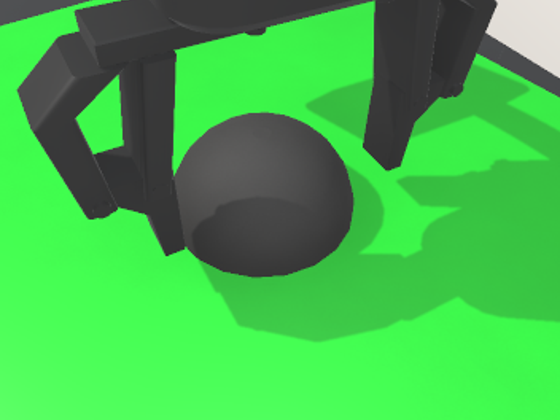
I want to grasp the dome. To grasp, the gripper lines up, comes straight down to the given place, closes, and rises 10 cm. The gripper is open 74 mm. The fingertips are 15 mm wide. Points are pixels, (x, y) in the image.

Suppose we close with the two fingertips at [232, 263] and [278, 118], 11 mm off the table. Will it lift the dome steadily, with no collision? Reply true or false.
true
